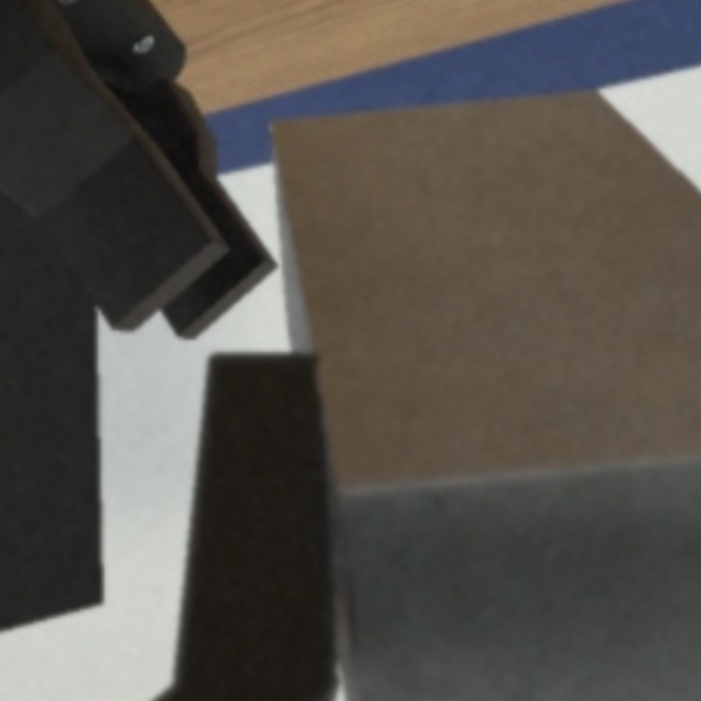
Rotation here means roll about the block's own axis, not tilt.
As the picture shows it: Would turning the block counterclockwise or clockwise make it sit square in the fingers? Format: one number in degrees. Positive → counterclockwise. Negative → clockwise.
-4.8
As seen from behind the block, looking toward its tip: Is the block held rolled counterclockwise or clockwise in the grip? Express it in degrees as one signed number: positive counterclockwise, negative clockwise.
4.8
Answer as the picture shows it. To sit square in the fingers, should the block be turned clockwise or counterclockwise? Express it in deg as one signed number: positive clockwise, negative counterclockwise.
4.8
